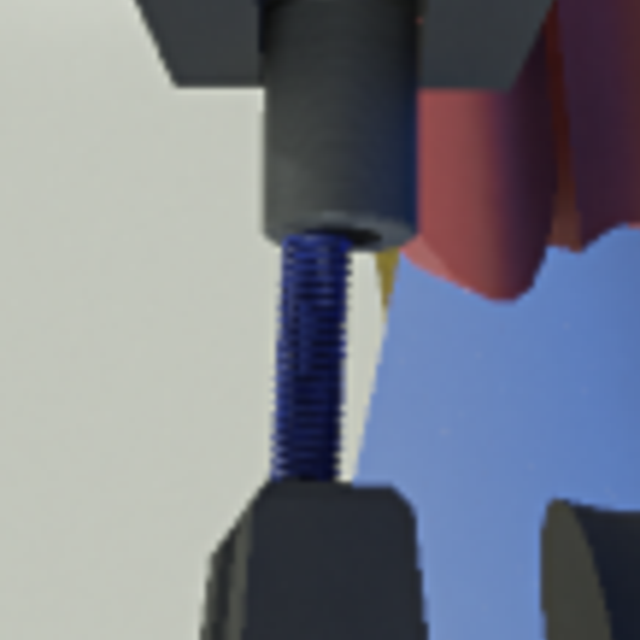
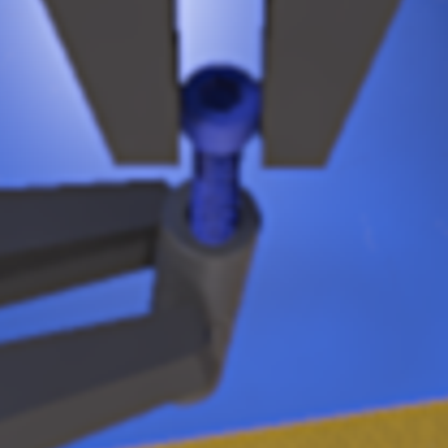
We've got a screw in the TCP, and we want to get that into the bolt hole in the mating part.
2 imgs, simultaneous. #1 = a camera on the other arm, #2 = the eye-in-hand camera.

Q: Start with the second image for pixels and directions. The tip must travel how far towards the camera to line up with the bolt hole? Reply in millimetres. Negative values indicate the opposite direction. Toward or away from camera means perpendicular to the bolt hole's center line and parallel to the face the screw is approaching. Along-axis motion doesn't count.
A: -1.8
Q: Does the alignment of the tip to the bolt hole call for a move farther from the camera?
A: Yes
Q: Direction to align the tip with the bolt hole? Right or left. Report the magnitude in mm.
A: 0.4 mm left
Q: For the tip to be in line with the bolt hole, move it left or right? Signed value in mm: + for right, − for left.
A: -0.4
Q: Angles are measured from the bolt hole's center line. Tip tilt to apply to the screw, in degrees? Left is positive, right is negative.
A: +4°
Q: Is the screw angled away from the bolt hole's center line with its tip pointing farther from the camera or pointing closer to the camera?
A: Farther
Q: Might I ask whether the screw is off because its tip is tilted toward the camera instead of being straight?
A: No
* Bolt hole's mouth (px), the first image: [339, 237]
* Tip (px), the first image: [316, 243]
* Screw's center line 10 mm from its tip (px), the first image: [311, 362]
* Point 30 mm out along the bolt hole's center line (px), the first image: [334, 612]
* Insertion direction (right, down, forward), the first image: [0.01, -0.96, 0.27]
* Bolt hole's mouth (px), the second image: [212, 215]
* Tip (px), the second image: [213, 225]
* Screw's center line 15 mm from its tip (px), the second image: [217, 164]
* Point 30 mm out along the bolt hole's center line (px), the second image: [241, 74]
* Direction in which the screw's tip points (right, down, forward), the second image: [-0.01, 0.49, 0.87]
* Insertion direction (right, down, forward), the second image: [-0.09, 0.52, 0.85]
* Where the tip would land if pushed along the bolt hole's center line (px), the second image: [213, 227]
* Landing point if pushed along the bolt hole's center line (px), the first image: [316, 235]
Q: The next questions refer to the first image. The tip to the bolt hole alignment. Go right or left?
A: Right
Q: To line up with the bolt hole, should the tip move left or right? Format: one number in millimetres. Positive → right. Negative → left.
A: 1.8
